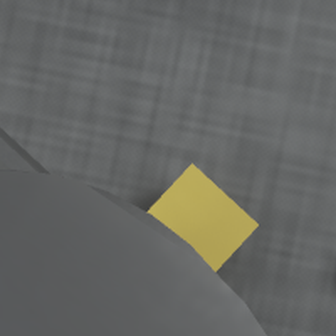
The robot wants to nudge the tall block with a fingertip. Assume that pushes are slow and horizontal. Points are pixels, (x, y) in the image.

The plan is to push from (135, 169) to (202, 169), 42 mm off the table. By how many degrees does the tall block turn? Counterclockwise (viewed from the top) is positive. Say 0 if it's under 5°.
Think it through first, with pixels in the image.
In the image, it goes mostly right.
The center of mass is at (191, 230).
The push's line passes above the center of mass.
Pushing right, above the center of mass, turns it clockwise.
Answer: -31
